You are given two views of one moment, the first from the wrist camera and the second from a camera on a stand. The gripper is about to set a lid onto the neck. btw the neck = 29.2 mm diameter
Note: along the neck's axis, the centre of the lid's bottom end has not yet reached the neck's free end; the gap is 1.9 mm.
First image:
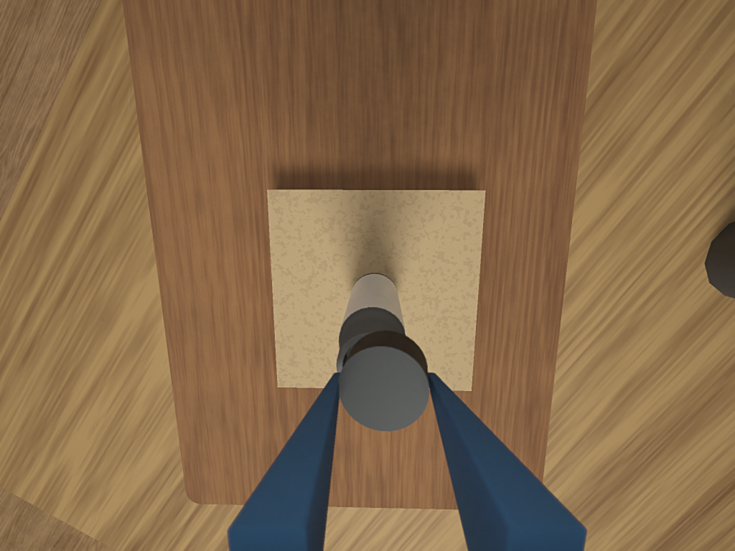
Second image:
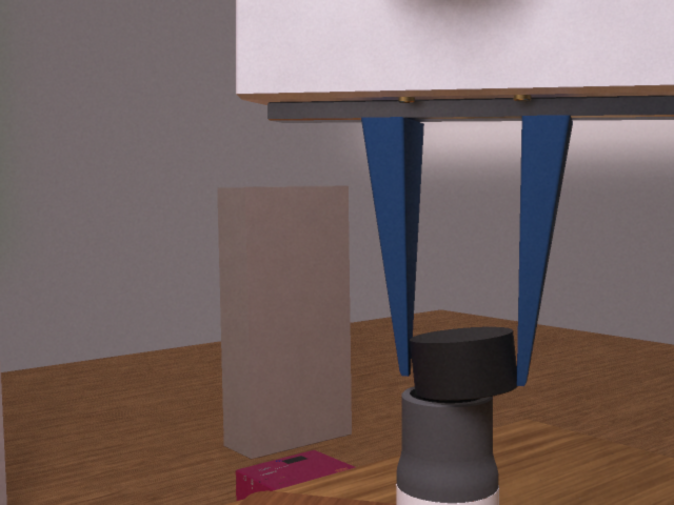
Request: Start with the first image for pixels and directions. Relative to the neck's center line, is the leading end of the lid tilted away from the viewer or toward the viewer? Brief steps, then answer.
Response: Leading end at [386, 368]
10 mm back along its center line: [384, 380]
If it were straight, that would be at [387, 381]
The difference has a component of 0.7 px toward the viewer
At about 2.41 px/mm, that's 0.7 / 2.41 = 0.3 mm
Its rear end leans asin(0.3 / 10) = 2° that way, so its leading end points away from the viewer
=> away
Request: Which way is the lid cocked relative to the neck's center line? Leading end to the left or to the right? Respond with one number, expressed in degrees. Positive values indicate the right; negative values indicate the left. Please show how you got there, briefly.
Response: Leading end at [386, 368]
10 mm back along its center line: [384, 380]
If it were straight, that would be at [387, 381]
The difference has a component of 2.8 px to the left
At about 2.63 px/mm, that's 2.8 / 2.63 = 1.1 mm
Its rear end leans asin(1.1 / 10) = 6° that way, so its leading end points to the right
=> +6
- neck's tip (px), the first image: [371, 366]
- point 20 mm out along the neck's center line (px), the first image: [370, 391]
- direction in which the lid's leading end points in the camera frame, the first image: [0.14, -0.18, 0.97]
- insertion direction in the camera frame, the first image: [0.03, -0.21, 0.98]
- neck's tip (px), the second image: [446, 393]
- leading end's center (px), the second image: [466, 388]
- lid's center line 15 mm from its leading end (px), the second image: [461, 342]
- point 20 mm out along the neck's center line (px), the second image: [446, 332]
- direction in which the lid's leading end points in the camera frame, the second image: [0.11, 0.99, 0.02]
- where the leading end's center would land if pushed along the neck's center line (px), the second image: [466, 394]
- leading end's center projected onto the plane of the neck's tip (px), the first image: [386, 366]
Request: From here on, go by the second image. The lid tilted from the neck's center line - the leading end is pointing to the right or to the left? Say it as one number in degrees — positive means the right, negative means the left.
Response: +6
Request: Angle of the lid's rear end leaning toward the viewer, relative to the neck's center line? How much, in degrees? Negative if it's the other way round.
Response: -3
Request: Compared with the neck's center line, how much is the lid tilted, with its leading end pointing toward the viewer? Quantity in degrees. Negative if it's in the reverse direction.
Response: +3
